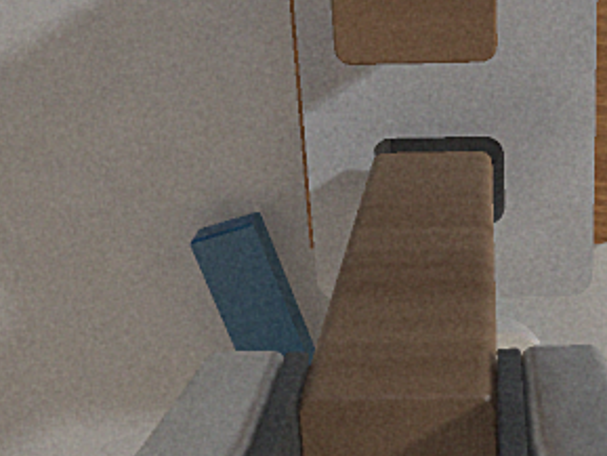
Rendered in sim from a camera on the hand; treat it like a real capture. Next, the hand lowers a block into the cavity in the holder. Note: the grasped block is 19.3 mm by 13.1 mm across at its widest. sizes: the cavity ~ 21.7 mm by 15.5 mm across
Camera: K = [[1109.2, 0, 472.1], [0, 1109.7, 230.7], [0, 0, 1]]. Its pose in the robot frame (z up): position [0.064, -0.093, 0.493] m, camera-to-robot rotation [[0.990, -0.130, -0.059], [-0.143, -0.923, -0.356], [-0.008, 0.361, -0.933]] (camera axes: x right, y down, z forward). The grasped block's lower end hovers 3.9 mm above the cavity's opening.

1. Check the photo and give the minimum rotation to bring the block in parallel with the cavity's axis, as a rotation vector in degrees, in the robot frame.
[0, 0, 0]
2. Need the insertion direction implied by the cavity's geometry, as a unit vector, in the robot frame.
[0.00, 0.00, -1.00]
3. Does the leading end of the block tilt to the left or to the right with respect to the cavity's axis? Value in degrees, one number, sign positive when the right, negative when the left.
0
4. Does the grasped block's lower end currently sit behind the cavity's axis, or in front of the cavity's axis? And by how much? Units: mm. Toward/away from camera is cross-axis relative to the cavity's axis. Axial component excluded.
0.1 mm behind
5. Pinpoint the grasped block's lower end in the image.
(433, 190)
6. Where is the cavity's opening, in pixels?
(439, 182)
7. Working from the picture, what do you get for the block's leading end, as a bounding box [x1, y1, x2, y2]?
[371, 150, 493, 228]
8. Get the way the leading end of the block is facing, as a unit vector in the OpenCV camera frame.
[0.01, -0.36, 0.93]
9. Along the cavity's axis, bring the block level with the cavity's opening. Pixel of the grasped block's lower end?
(434, 182)
